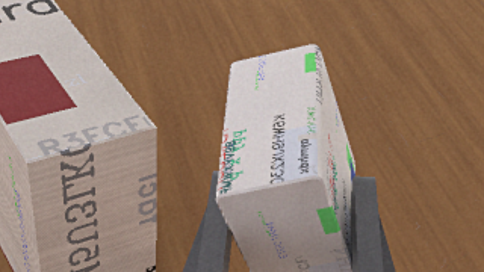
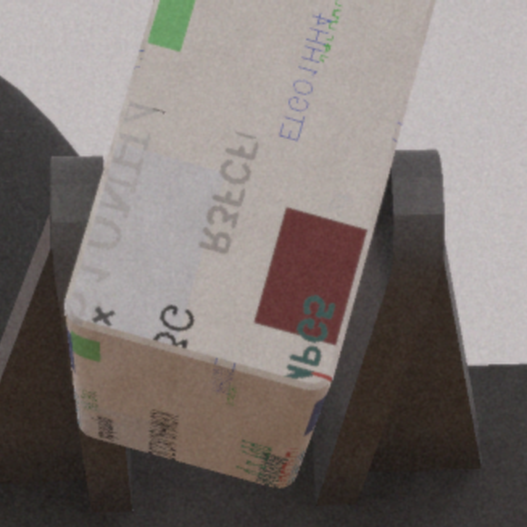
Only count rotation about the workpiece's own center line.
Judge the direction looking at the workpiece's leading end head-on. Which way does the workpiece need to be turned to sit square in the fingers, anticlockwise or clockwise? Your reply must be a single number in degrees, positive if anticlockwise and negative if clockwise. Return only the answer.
+17

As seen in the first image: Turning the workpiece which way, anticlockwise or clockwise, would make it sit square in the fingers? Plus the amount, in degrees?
17° clockwise
